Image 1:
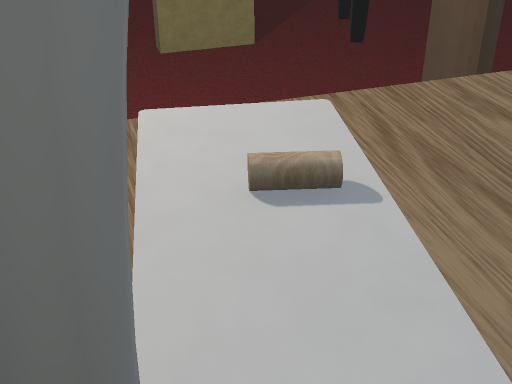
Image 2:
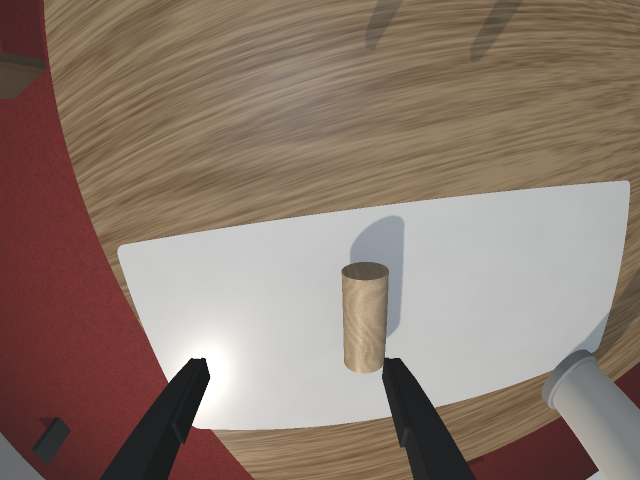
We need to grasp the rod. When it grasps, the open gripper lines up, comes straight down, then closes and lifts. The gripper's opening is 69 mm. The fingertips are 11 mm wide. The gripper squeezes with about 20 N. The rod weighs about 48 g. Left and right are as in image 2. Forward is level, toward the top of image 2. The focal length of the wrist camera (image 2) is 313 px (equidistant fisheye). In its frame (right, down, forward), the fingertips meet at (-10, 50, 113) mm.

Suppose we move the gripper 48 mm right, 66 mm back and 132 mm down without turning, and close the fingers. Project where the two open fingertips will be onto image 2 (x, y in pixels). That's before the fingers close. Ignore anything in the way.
(321, 329) and (400, 325)

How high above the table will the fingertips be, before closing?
3 mm

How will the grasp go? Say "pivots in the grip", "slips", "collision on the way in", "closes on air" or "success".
success
